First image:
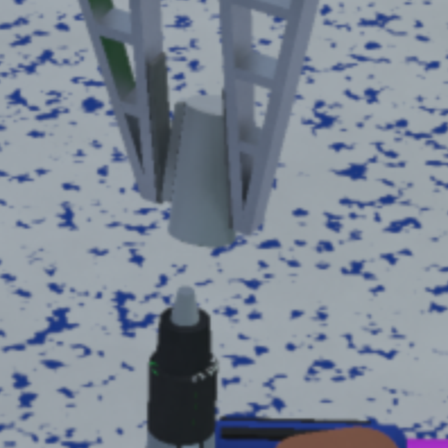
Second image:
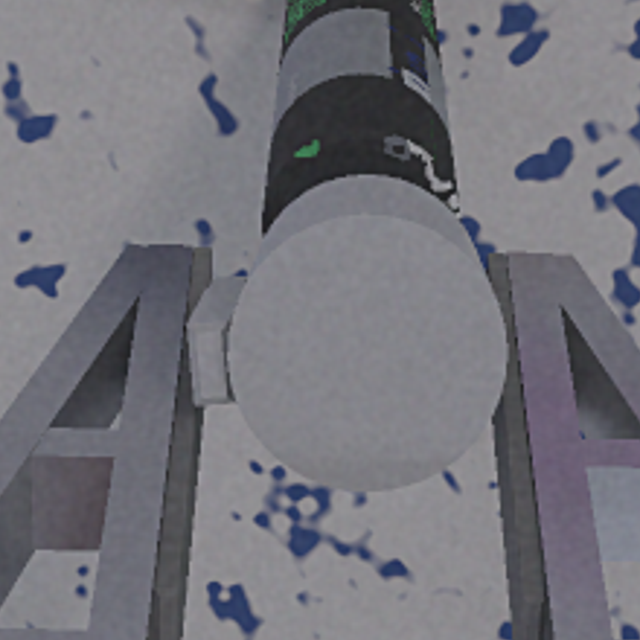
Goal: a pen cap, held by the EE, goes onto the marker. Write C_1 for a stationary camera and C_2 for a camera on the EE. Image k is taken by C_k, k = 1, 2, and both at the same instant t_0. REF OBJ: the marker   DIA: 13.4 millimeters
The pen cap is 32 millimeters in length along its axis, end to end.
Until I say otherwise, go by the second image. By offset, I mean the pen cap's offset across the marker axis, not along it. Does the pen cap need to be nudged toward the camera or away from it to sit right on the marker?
Away from it
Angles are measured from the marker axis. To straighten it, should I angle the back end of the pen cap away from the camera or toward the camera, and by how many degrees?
Away from the camera, 13 degrees
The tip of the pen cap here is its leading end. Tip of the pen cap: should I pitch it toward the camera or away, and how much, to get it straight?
Toward, 13°
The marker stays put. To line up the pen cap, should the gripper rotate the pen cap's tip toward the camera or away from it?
Rotate the tip 13° toward the camera.
